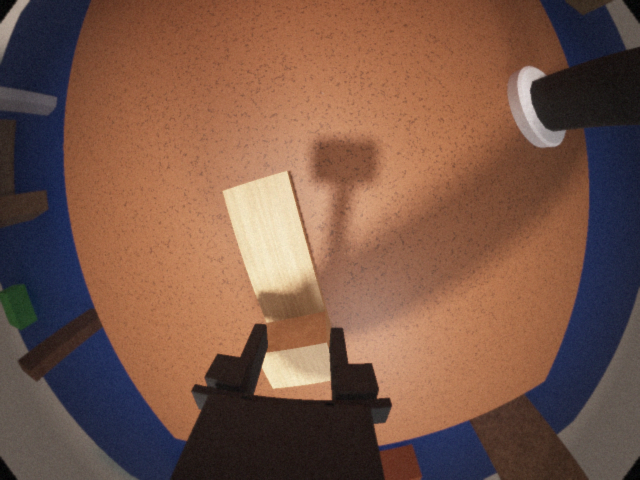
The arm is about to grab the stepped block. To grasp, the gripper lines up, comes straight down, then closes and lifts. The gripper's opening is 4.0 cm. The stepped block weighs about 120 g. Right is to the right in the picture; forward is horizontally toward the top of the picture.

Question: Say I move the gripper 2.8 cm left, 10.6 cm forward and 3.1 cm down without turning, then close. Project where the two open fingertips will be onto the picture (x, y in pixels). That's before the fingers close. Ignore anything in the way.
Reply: (229, 169) and (286, 168)

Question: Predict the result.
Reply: The fingers miss it, and close on air.

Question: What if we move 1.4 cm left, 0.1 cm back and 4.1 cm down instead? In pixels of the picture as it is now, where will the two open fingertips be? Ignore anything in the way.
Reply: (260, 306) and (310, 309)
